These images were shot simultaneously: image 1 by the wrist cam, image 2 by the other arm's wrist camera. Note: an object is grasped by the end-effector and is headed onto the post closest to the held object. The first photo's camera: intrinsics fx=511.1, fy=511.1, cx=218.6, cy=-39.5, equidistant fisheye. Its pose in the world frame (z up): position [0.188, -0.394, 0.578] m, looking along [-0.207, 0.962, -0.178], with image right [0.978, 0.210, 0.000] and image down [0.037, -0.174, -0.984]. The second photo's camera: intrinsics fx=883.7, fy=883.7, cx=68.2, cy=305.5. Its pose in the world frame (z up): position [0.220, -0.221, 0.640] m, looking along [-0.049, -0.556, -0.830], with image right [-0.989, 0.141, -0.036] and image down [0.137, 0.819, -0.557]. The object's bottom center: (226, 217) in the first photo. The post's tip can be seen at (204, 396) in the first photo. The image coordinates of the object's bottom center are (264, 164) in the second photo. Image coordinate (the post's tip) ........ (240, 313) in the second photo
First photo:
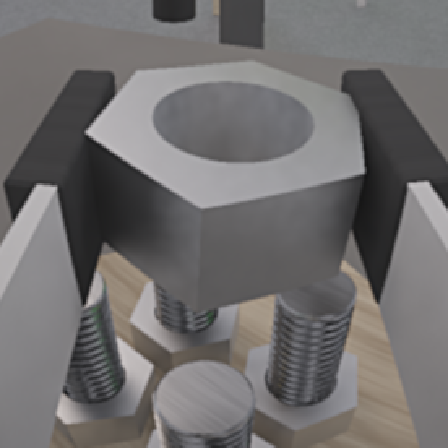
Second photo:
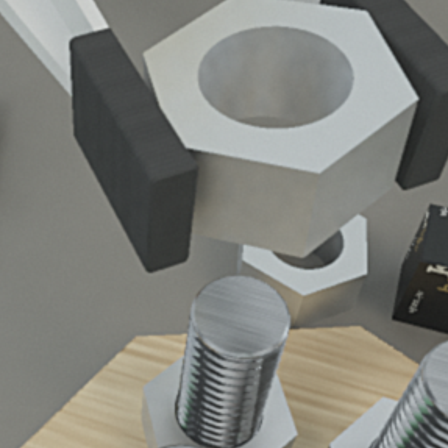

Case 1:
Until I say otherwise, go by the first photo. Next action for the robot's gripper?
Tilt the object's tail end 3 deg left and 2 deg farther from the camera, pivoting on its bottom. Move the object 4.6 mm left and 2.8 mm closer to the camera. Then guide it straight on.
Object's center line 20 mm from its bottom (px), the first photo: (233, 119)
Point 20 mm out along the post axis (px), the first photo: (202, 350)
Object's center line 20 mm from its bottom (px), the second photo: (274, 76)
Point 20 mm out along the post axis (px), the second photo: (252, 262)
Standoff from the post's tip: 55.5 mm
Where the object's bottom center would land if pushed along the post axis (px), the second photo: (228, 329)
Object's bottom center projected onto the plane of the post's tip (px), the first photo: (224, 386)
